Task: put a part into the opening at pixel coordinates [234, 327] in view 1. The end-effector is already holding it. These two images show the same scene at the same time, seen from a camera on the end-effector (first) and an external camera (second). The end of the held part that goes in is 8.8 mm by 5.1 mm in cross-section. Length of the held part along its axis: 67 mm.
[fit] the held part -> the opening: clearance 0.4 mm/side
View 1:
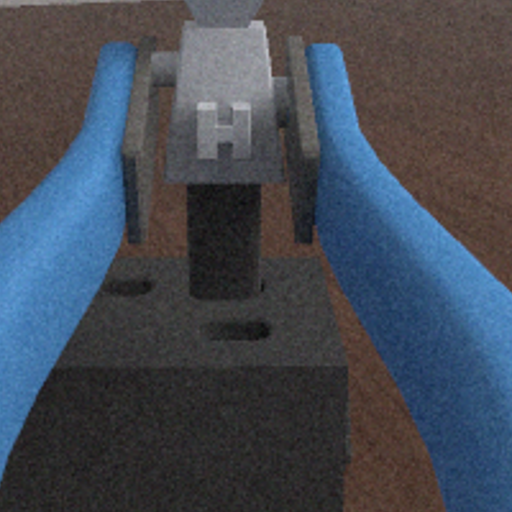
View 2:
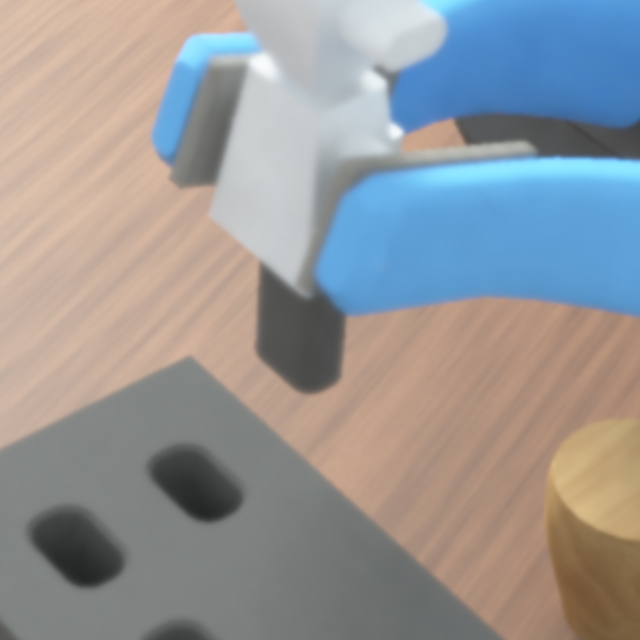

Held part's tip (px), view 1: x=224, y=291
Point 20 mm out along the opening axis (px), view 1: x=234, y=188
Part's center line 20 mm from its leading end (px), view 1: x=224, y=132
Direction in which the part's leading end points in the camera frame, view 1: [0.00, 0.97, 0.23]
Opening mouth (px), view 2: x=197, y=482
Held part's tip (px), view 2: x=297, y=363
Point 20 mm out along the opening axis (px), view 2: x=202, y=319
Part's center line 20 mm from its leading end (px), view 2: x=309, y=191
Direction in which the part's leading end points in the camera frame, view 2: [-0.05, 0.77, 0.63]
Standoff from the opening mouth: 10.3 mm
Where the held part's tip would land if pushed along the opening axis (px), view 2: x=292, y=444
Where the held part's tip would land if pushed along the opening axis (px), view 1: x=224, y=367
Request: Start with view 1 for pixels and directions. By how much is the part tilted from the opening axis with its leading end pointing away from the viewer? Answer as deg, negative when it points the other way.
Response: 0.0
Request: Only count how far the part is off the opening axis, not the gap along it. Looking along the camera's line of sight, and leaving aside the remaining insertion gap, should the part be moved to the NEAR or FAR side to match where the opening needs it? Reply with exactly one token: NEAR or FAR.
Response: FAR
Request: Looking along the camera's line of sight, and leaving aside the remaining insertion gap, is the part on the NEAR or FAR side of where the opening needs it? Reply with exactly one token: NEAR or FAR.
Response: NEAR
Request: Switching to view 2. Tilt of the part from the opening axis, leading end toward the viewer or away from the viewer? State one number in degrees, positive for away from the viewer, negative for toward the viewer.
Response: 0.0
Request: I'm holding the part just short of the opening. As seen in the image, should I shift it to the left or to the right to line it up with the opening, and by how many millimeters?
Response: To the left, 8.6 mm
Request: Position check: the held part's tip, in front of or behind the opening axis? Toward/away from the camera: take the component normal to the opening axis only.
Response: Behind
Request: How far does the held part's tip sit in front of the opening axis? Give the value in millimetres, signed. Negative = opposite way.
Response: -5.5
